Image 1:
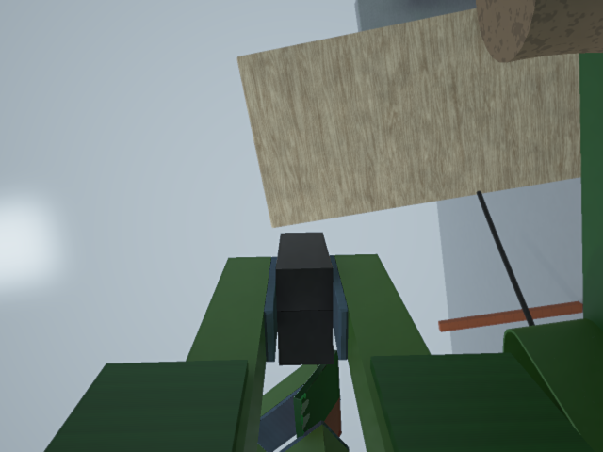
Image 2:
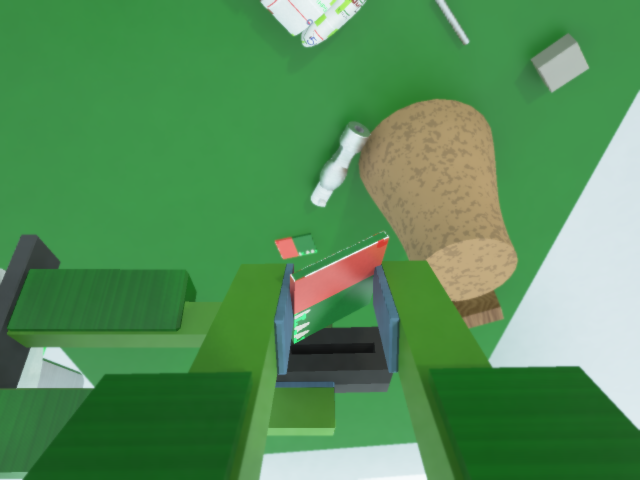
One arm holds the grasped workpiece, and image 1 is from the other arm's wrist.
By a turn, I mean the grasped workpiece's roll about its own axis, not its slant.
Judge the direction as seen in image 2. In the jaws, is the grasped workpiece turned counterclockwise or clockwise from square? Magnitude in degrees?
counterclockwise, 30°

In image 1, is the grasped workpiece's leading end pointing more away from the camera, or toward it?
toward

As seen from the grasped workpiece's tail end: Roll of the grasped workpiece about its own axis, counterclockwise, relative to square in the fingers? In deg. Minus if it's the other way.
+30
